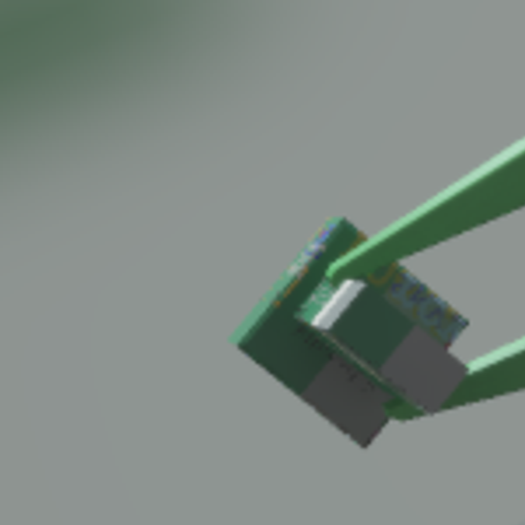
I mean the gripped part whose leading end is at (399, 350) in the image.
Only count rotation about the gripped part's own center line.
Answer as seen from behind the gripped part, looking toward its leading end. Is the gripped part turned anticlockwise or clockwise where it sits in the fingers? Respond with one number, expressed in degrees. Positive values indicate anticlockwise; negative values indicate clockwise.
-26.7

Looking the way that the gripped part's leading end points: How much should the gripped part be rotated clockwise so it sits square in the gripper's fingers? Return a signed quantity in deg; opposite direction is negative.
-26.7
